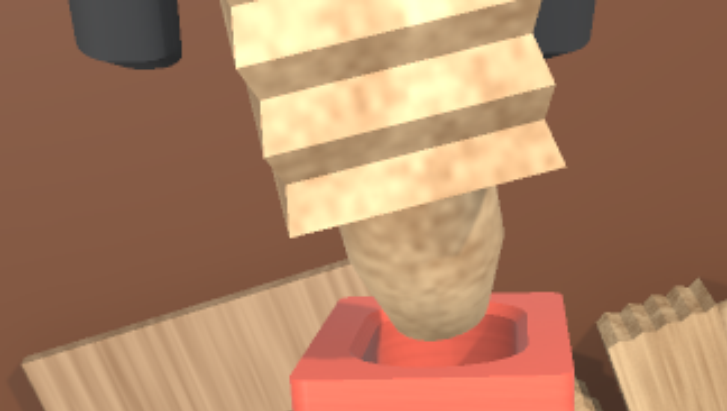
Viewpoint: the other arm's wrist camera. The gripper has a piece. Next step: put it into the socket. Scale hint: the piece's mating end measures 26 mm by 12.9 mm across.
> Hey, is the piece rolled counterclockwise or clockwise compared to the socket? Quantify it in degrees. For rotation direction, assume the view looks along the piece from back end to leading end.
Counterclockwise, 12°
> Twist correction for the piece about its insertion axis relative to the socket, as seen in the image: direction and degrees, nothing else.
clockwise 12°
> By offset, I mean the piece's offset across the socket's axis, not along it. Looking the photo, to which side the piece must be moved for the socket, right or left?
Right
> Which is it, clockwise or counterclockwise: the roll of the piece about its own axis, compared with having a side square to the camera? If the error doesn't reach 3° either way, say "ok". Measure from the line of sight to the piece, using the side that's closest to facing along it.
Counterclockwise
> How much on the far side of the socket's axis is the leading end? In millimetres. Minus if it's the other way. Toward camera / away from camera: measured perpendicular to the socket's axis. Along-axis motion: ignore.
-1.9
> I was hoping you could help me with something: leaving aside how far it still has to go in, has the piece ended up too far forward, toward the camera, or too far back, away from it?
forward
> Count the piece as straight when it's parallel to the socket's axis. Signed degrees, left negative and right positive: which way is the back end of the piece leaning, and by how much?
-8°
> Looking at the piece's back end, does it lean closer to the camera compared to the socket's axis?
Yes
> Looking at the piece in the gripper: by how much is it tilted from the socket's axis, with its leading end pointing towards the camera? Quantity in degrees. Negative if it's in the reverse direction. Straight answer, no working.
-26
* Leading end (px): [429, 281]
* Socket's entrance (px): [442, 330]
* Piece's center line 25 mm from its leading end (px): [367, 14]
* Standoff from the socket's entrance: 4.9 mm
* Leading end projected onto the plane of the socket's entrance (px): [432, 335]
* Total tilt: 28°
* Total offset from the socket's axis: 2.1 mm
